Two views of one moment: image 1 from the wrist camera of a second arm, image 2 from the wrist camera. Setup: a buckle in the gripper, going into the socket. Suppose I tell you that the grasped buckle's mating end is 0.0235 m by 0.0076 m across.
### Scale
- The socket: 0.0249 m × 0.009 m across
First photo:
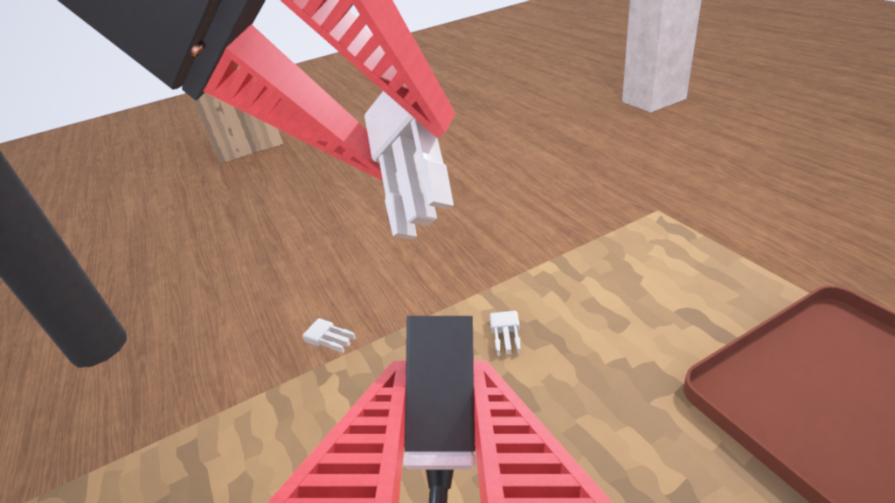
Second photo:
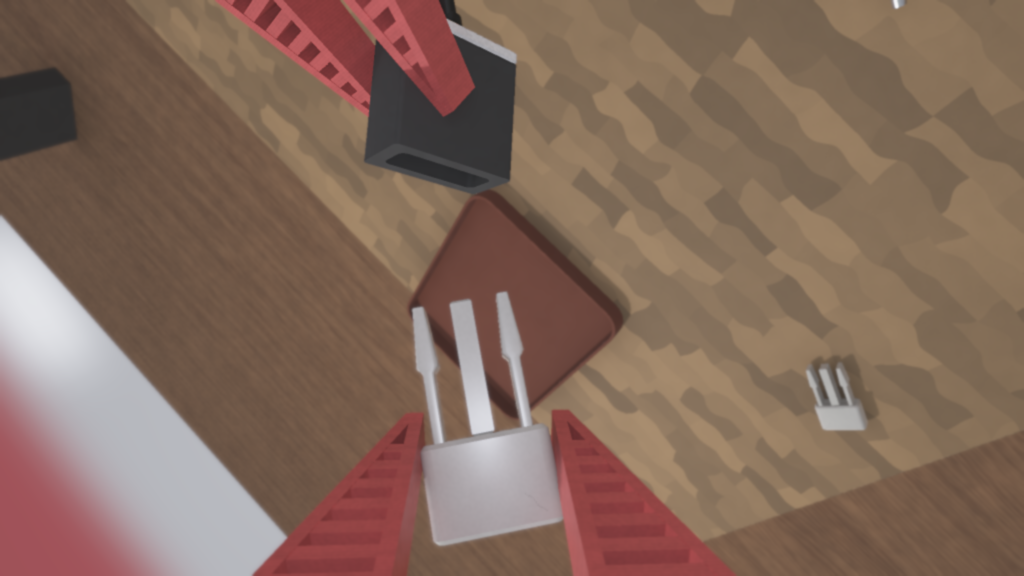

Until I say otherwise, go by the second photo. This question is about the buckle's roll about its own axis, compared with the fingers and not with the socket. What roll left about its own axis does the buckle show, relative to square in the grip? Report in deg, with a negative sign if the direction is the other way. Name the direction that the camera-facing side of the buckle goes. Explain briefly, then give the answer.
Across its tip, its midline runs from (414, 311) to (506, 295)
Square in the fingers, that would run from (414, 311) to (506, 295)
So it's rolled about 0°
So: 0

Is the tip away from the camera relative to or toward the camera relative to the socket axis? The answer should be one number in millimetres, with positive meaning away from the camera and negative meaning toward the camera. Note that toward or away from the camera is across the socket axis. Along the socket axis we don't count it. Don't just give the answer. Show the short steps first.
The second photo: tip at (460, 303), socket at (439, 171)
The first photo: tip at (422, 221), socket at (439, 325)
Let g be the gap along the axis, d the offset away from the second photo's camera, and s the offset to the right in the second photo
s ≈ 7.1 mm
In the second photo it looks 28.8 mm out along the axis: 0.94 g + 0.34 d - 0.01 s = 28.8
In the first photo it looks -5.1 mm across the axis (right is positive): 0.84 d - 0.54 s = -5.1
Solving: g = 31.3 mm, d = -1.5 mm
So: -1.5

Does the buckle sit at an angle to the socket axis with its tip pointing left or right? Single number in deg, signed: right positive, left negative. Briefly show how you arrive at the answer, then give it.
Tip at (460, 303)
30 mm back along its center line: (484, 437)
If it were straight, that would be at (451, 439)
The difference has a component of 31.8 px right
At about 4.62 px/mm, that's 31.8 / 4.62 = 6.9 mm
Its tail end leans asin(6.9 / 30) = 13° that way, so its tip points left
So: -13

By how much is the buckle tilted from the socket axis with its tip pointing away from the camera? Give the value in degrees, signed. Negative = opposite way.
5

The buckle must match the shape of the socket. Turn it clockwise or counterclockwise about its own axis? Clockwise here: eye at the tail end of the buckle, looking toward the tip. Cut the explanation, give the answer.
Clockwise

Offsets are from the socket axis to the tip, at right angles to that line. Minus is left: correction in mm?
-7.1 mm

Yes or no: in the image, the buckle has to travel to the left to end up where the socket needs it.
Yes
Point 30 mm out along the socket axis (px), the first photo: (439, 219)
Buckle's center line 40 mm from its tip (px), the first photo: (400, 115)
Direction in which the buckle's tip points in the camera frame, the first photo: [0.20, 0.89, -0.42]
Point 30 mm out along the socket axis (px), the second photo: (429, 297)
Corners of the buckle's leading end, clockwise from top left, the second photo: (412, 308), (507, 291), (506, 298), (416, 314)
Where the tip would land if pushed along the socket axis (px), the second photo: (469, 172)
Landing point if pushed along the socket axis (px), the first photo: (421, 327)
